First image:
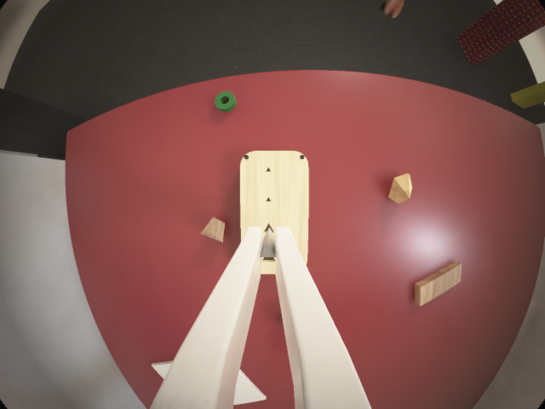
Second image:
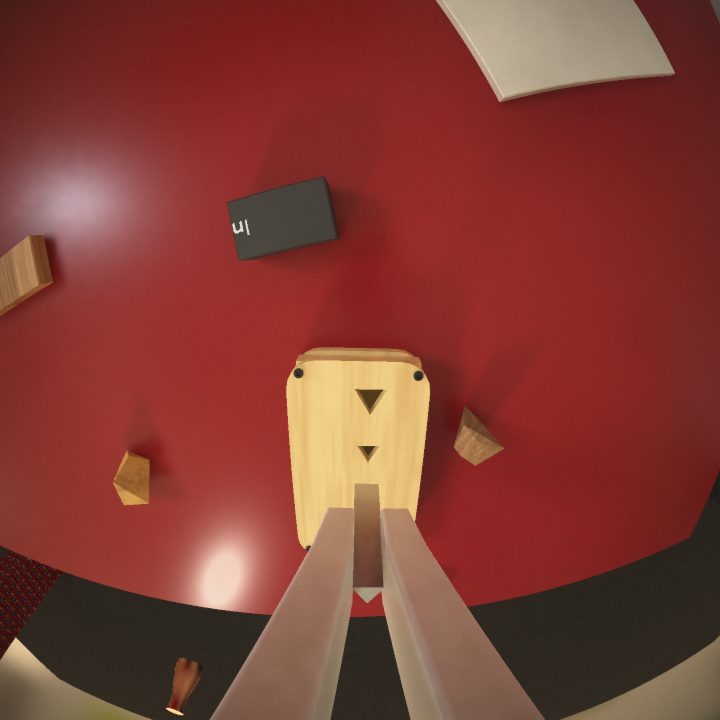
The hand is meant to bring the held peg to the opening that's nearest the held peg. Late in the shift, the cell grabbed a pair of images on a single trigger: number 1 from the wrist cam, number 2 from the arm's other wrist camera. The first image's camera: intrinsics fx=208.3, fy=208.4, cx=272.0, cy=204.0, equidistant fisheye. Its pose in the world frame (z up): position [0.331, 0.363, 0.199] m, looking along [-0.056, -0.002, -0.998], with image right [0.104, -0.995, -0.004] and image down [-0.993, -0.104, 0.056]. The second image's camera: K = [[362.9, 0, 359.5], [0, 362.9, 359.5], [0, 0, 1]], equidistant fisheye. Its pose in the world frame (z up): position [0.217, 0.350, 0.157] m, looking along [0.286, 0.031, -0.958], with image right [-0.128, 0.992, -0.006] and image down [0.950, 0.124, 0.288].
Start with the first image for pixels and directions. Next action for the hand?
Shift the held peg 1.2 mm to the left and 1.1 mm toward the bottom of the picture. Then push it straight in.

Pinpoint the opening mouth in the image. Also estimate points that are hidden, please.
(268, 229)

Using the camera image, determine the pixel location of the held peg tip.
(269, 234)

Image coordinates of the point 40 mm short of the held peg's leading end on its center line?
(268, 248)

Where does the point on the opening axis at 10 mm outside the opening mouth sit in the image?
(268, 231)

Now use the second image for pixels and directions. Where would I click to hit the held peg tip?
(366, 489)

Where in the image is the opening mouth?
(368, 451)

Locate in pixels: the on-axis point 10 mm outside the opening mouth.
(369, 464)

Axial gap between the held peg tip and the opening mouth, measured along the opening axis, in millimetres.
25.8 mm

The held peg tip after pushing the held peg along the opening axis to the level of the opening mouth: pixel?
(365, 453)

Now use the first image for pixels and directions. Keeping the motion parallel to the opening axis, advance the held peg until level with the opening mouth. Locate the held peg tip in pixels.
(270, 228)
